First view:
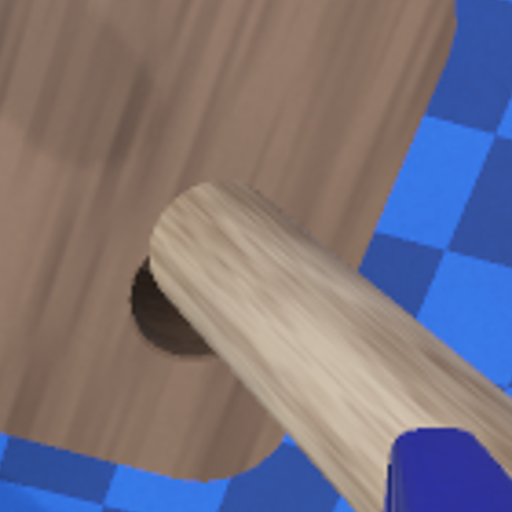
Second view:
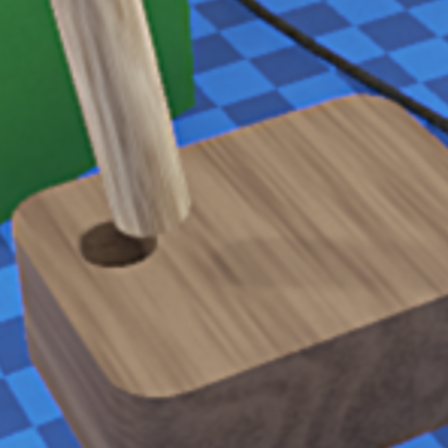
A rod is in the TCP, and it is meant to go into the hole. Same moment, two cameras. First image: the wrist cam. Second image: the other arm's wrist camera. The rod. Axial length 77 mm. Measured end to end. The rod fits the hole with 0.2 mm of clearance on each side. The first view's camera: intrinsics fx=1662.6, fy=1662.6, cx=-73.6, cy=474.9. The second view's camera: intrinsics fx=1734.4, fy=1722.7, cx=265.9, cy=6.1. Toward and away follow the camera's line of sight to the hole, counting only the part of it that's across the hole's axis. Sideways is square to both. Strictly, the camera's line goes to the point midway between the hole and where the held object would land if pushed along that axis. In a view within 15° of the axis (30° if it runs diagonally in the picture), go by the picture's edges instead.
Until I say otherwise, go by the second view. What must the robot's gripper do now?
Tilt the rod's back end 8 degrees right and 6 degrees away from the camera, pivoting on its tip. Shift the rod 5 mm left and 6 mm away from the camera. Then guide it straight in.
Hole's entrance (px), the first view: (196, 298)
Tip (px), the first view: (215, 246)
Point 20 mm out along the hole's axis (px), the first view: (234, 389)
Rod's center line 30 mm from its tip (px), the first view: (367, 393)
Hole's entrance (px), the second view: (117, 241)
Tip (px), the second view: (151, 208)
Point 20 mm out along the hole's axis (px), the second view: (107, 128)
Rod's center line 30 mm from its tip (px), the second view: (107, 43)
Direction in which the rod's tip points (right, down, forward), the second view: [0.15, 0.79, 0.60]
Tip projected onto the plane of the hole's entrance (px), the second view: (156, 264)
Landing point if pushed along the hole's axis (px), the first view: (197, 209)

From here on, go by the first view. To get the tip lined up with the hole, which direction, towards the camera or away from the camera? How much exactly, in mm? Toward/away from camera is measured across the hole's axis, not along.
Away, 7 mm

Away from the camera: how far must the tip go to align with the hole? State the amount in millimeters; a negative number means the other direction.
7

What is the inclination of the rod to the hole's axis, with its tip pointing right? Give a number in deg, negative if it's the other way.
-9

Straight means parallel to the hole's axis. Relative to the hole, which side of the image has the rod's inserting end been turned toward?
Left
